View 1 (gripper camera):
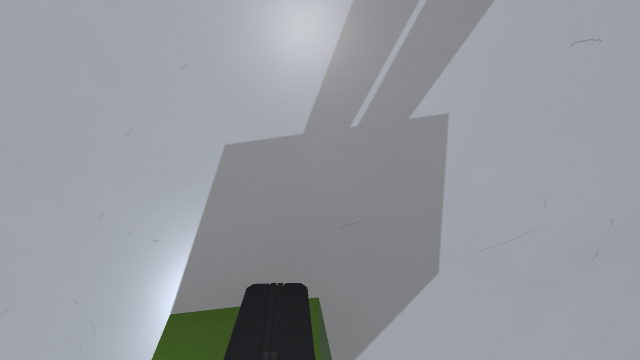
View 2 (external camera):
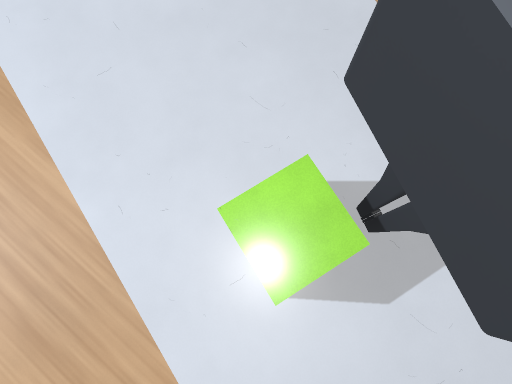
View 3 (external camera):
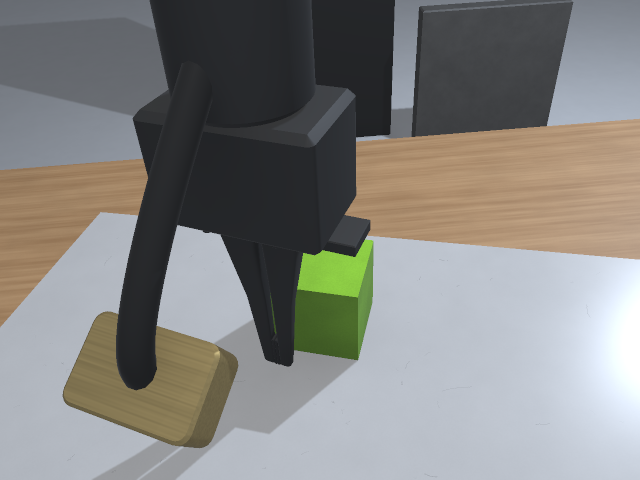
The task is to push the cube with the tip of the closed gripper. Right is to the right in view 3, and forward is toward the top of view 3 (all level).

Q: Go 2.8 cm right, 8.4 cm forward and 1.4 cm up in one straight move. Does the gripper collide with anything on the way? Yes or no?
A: Yes
